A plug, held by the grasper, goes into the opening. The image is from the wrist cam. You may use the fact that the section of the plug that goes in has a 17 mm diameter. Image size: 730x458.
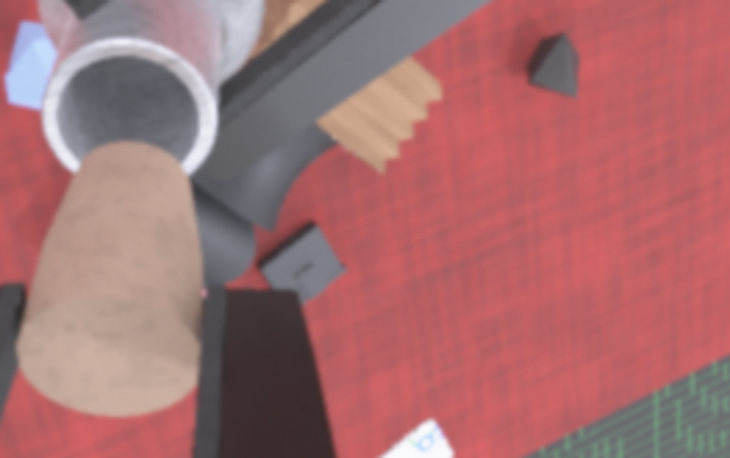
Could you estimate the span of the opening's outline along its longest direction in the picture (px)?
145
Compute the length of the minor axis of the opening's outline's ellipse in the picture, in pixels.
125
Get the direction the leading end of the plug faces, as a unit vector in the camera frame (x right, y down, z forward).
[0.01, -0.68, 0.73]
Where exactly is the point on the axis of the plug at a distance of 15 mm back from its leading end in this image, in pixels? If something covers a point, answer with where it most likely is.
[120, 283]
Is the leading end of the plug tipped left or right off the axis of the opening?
Left
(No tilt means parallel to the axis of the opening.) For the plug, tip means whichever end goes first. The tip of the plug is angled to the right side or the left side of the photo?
It is angled to the left side.
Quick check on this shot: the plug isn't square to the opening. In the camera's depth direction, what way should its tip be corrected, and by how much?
Away from the camera, 10°
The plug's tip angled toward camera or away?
toward
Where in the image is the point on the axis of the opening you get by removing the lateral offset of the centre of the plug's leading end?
[118, 168]
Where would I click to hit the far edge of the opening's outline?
[117, 180]
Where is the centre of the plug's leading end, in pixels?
[132, 186]
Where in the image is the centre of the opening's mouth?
[128, 120]
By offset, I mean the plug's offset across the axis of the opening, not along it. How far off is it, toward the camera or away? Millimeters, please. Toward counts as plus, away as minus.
-2 mm
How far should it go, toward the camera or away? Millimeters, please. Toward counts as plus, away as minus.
+2 mm
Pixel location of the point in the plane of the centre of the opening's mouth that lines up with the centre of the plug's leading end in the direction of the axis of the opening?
[140, 137]
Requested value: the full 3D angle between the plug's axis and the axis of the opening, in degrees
10
